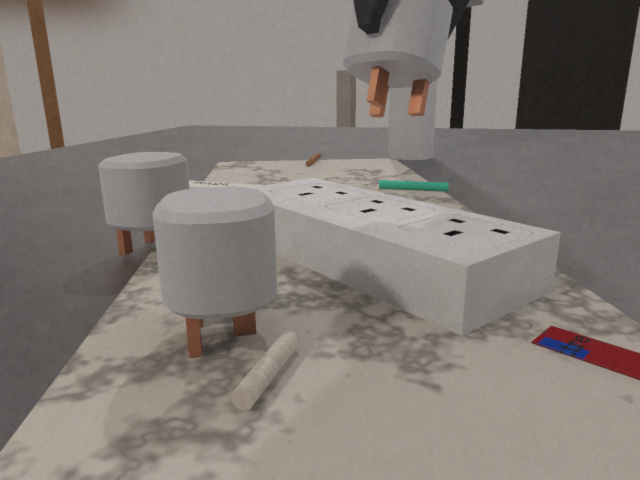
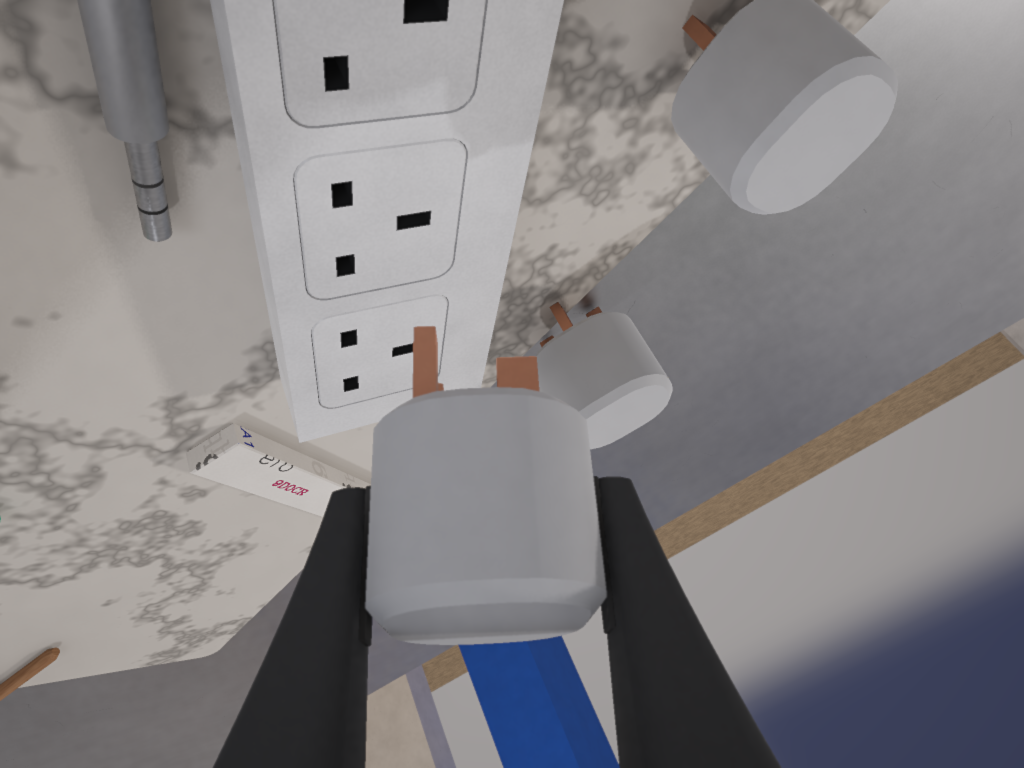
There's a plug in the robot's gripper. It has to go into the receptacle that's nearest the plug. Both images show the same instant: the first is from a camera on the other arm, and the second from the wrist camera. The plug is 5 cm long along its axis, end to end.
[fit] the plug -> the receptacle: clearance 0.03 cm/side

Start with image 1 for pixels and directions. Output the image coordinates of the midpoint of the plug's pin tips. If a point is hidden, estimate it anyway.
[384, 109]
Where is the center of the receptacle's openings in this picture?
[379, 208]
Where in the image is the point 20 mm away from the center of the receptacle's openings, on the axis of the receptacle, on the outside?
[380, 168]
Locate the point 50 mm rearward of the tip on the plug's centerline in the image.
[403, 1]
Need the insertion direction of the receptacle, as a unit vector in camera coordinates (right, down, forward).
[0.01, 0.95, 0.30]
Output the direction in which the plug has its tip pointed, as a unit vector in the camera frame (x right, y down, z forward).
[-0.17, 0.98, 0.00]
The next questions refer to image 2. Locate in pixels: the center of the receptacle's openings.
[383, 225]
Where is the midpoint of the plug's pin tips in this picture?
[478, 361]
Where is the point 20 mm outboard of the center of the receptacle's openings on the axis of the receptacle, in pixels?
[410, 286]
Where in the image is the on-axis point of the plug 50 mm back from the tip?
[487, 623]
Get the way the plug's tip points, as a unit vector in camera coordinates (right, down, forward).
[-0.05, -0.88, 0.48]
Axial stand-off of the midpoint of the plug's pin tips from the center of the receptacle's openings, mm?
48 mm
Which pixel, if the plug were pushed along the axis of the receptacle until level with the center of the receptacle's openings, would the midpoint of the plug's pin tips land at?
[402, 202]
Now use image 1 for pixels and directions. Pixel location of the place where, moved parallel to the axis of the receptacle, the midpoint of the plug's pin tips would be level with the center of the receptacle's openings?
[381, 211]
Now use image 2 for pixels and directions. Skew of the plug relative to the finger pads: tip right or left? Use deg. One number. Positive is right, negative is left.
0
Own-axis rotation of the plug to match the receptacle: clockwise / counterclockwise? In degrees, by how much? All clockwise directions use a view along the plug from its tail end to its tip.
Clockwise, 9°
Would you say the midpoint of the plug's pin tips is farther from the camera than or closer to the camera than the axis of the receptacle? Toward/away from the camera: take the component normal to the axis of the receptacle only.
Closer
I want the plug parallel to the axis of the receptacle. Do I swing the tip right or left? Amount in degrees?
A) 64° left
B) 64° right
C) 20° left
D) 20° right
C
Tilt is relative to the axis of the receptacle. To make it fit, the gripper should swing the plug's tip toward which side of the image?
Left
